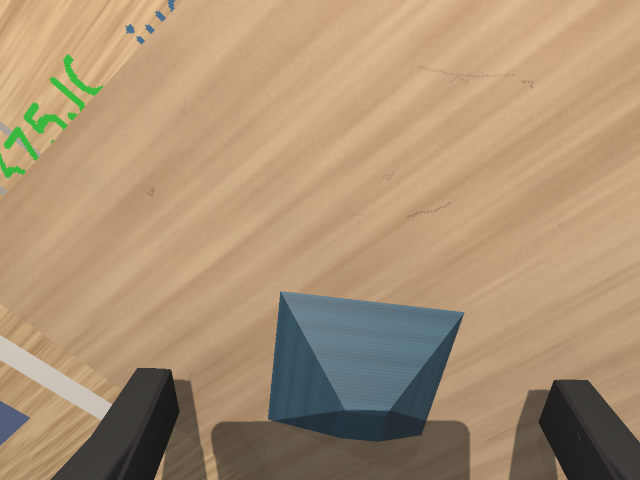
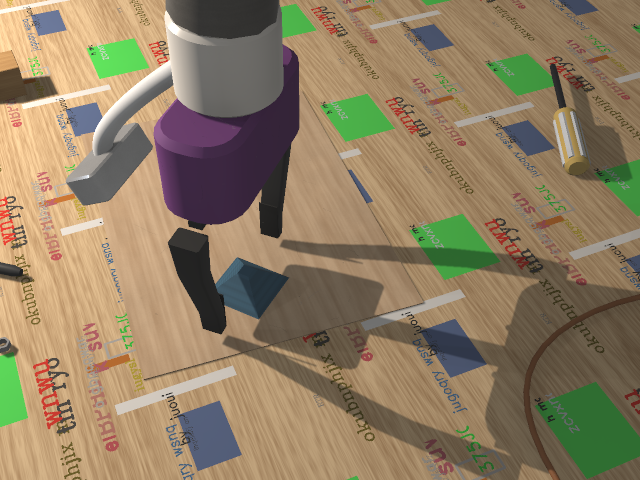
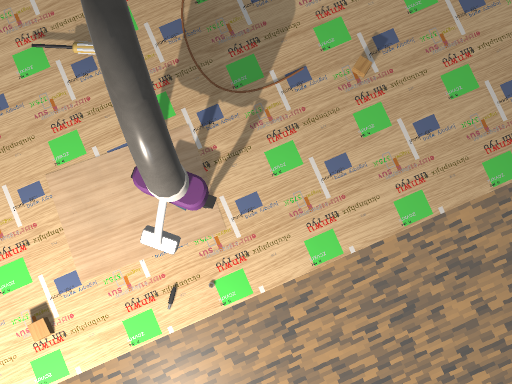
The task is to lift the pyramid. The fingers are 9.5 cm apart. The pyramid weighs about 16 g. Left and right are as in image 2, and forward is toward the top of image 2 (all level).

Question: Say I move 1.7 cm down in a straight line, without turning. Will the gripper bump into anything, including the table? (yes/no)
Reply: yes
